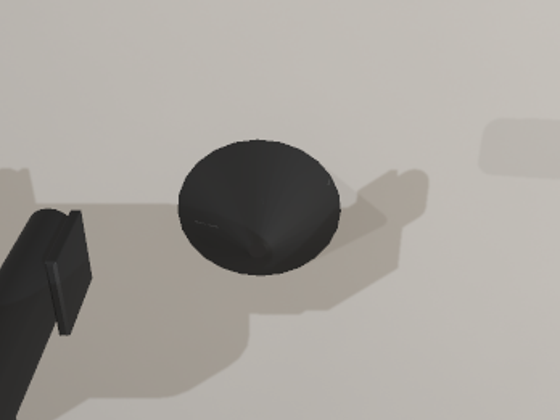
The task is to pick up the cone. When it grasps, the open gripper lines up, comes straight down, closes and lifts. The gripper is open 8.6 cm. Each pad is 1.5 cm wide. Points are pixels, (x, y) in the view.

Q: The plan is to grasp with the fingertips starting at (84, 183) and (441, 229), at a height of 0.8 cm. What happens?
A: It slips out of the fingers as they lift.
